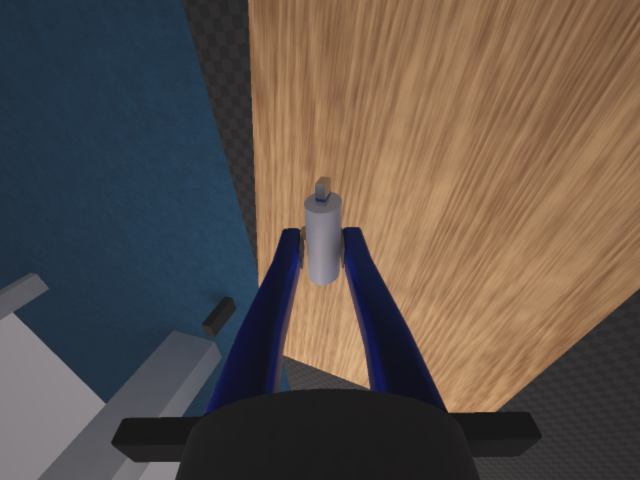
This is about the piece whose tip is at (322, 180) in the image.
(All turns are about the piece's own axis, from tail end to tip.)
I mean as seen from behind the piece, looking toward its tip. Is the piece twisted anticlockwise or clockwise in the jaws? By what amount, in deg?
Anticlockwise, 19°
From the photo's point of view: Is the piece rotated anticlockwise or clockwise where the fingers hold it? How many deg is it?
Clockwise, 19°
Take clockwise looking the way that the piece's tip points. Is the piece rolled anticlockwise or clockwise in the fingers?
Anticlockwise
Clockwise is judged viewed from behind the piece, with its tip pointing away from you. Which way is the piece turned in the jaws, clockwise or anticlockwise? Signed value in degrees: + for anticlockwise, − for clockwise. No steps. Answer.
+19
